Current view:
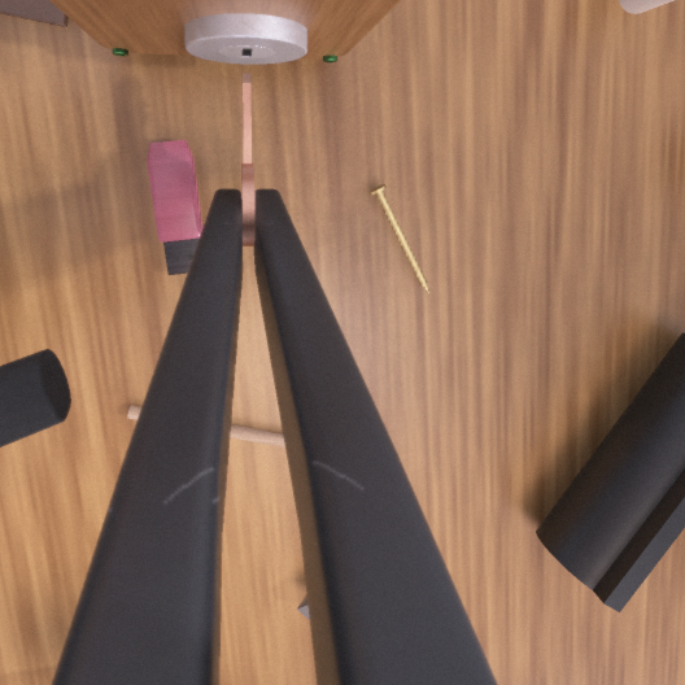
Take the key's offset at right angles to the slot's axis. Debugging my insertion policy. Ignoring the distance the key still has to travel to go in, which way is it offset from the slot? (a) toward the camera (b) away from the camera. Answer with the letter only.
b
